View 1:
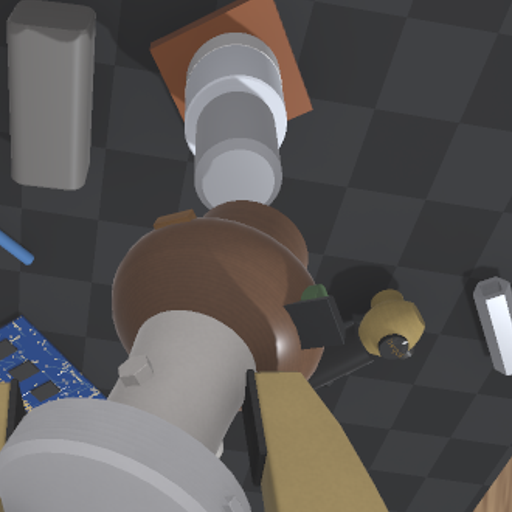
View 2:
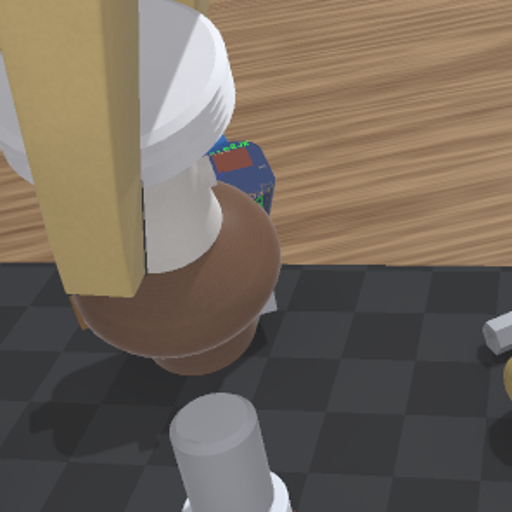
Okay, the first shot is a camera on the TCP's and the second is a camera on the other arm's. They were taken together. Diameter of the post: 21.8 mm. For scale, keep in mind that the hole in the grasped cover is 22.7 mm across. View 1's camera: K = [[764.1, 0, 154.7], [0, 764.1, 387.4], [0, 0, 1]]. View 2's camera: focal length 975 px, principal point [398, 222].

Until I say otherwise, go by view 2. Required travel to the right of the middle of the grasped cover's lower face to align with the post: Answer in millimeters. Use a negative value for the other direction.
-3.0

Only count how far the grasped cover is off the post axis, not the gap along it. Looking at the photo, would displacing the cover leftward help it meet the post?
Yes

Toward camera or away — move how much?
1.2 mm toward the camera.

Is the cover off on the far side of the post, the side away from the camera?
Yes

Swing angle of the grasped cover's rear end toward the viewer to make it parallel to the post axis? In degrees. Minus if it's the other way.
-18

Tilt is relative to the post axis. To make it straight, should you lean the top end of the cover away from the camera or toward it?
away
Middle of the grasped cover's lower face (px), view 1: [249, 252]
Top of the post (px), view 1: [238, 183]
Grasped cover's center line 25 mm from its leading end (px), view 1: [215, 320]
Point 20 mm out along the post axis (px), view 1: [240, 226]
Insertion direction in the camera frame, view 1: [0.05, -0.68, 0.73]
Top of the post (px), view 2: [211, 417]
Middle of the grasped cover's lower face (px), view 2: [201, 327]
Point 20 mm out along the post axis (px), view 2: [195, 355]
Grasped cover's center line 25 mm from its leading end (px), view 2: [177, 263]
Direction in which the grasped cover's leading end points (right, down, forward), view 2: [0.05, 0.63, 0.77]
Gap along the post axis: 26.8 mm
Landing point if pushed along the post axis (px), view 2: [222, 411]
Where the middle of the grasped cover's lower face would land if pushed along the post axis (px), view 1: [245, 192]
